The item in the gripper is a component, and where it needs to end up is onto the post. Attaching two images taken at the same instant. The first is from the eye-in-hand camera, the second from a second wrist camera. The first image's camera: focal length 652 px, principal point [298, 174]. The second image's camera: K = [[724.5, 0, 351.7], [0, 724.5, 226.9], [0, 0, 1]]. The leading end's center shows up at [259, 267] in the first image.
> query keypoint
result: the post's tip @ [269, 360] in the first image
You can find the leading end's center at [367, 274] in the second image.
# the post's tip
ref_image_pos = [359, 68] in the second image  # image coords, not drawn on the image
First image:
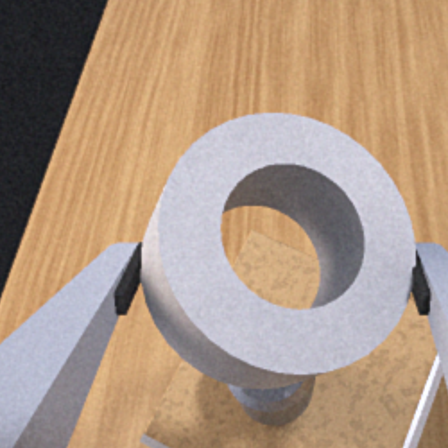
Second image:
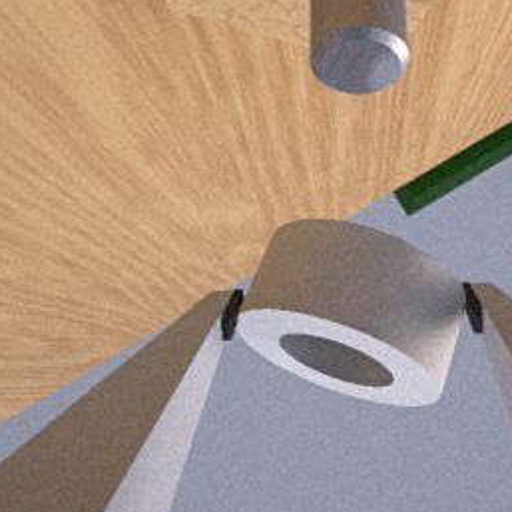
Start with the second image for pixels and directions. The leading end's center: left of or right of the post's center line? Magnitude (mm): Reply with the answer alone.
0.1 mm right

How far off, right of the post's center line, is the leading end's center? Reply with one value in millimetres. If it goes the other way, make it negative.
0.1

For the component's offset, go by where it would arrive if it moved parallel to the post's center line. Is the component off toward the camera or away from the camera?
away from the camera

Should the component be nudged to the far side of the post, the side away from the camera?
No

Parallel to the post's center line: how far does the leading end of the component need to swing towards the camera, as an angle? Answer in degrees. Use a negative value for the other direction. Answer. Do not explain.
1.7

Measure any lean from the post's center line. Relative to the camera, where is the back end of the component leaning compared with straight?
Toward the camera

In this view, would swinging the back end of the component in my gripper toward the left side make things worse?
Yes

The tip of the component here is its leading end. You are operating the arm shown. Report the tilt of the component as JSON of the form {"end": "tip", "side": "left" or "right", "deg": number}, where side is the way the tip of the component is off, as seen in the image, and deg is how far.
{"end": "tip", "side": "right", "deg": 19.9}
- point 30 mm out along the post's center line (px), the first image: [263, 334]
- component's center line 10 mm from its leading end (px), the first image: [275, 251]
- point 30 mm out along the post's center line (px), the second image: [363, 178]
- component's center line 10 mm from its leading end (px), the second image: [351, 316]
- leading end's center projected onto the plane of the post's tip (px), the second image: [360, 90]
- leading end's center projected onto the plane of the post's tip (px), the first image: [269, 327]

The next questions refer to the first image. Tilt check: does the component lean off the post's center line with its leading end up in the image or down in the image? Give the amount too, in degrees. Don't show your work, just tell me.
1.4° up
